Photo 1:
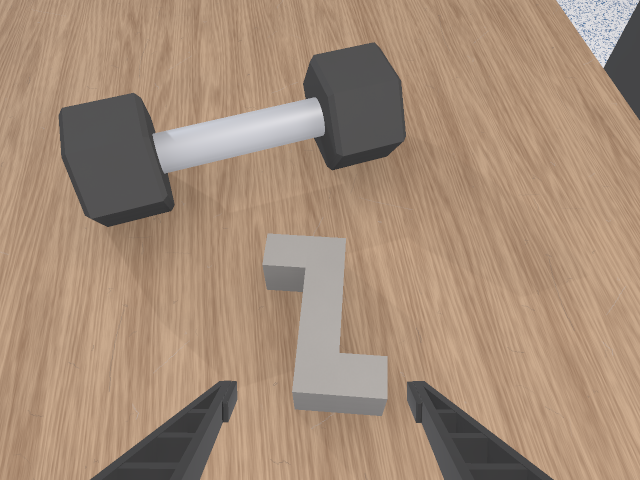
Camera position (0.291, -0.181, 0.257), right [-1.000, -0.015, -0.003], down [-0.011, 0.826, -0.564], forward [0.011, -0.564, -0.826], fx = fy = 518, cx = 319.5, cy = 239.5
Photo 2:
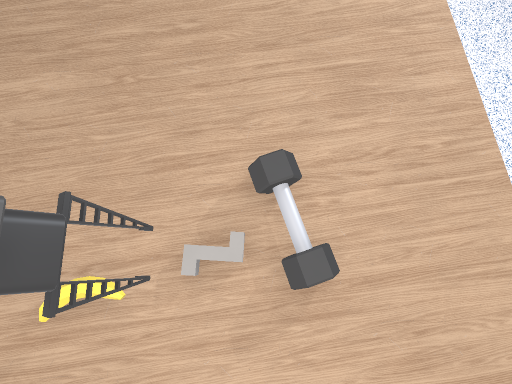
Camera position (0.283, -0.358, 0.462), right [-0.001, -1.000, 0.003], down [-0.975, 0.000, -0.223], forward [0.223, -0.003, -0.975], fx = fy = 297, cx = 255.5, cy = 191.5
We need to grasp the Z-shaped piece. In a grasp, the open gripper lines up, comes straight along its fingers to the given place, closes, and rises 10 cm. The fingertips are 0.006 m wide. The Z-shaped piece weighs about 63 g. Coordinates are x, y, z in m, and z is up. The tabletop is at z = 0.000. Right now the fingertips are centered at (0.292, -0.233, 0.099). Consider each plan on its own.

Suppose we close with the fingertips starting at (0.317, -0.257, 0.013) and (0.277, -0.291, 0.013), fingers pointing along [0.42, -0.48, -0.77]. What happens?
It's held firmly, and lifts cleanly.

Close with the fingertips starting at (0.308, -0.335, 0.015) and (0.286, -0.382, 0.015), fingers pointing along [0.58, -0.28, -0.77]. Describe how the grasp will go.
A finger hits the Z-shaped piece on the way in.

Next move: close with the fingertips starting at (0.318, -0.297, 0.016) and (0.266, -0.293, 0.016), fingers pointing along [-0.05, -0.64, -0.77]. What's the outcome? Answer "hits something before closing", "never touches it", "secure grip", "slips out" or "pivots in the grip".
secure grip

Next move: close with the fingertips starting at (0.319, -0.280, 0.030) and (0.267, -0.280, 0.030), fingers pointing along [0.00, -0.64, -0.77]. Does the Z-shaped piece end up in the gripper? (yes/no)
no

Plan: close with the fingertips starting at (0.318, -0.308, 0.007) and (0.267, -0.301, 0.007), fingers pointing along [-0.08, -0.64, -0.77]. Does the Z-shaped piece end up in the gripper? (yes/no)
yes

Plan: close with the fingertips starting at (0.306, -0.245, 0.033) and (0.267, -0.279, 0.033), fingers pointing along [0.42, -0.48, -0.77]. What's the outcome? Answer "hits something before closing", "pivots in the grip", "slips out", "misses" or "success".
misses

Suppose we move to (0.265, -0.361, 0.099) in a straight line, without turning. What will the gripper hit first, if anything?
Nothing

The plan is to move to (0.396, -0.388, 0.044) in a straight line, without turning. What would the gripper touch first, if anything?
The dumbbell

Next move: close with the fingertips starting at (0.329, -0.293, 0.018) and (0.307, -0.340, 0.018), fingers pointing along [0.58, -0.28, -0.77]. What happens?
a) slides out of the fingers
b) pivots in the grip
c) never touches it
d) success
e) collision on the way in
e

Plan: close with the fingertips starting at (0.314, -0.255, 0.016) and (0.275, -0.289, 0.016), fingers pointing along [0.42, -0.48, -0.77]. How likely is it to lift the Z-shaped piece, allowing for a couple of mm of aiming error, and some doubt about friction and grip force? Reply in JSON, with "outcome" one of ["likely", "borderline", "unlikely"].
{"outcome": "likely"}

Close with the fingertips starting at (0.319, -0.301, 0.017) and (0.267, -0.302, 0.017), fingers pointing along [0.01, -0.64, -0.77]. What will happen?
It's held firmly, and lifts cleanly.
